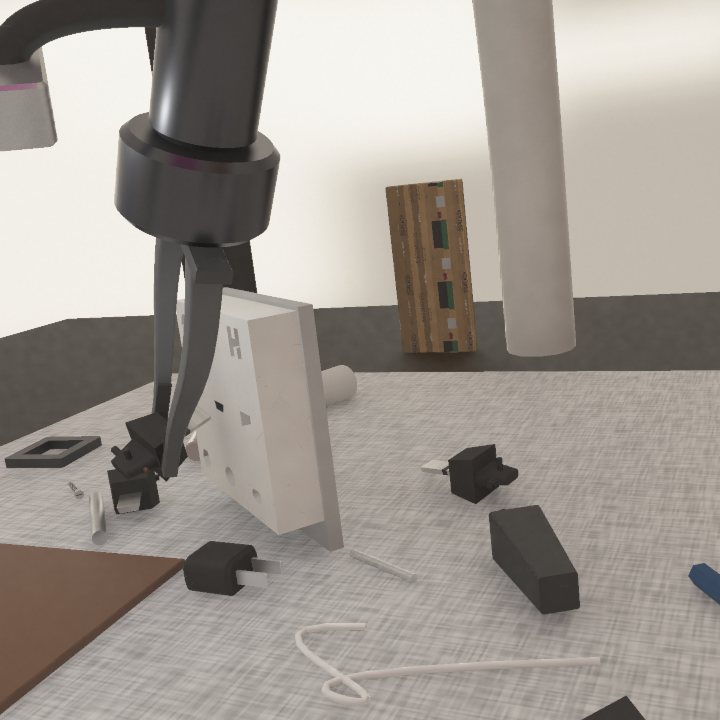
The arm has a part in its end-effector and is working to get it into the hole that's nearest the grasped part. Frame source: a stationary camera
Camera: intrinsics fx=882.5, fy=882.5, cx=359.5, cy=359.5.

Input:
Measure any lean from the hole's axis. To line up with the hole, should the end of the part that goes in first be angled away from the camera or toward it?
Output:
toward

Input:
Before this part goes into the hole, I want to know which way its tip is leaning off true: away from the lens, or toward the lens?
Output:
Away from the lens

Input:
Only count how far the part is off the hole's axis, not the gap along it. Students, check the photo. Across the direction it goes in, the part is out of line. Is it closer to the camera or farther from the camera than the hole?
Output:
Farther

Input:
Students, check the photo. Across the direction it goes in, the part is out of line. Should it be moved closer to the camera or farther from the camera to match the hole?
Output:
Closer

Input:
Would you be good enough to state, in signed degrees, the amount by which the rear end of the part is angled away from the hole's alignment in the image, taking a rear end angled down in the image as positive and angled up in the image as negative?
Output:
+20°

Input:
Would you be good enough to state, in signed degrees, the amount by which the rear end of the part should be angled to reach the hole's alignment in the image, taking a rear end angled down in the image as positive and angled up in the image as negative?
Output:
-20°

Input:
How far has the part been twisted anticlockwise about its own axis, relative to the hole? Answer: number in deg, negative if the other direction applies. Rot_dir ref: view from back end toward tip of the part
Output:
-25

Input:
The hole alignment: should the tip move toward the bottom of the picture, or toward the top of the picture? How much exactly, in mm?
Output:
1.2 mm up

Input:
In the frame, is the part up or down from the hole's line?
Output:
It's down from the line in the frame.
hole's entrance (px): (219, 406)
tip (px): (204, 412)
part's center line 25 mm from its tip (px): (165, 439)
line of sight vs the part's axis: 71°
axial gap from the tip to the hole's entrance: 6.3 mm
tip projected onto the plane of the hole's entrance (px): (216, 409)
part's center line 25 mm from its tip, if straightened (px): (157, 423)
